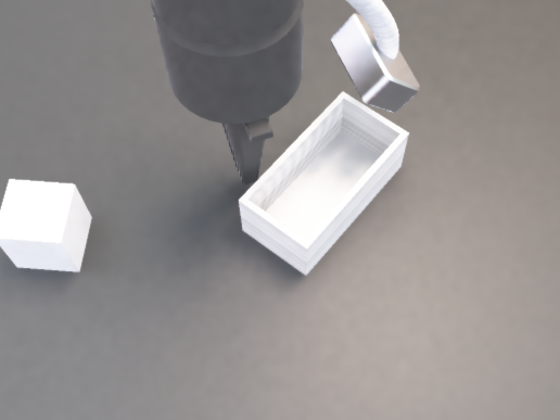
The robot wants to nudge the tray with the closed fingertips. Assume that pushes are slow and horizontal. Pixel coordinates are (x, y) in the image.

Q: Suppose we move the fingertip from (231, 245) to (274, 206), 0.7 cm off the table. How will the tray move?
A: It slides, and turns clockwise by about 15° (seen from above).
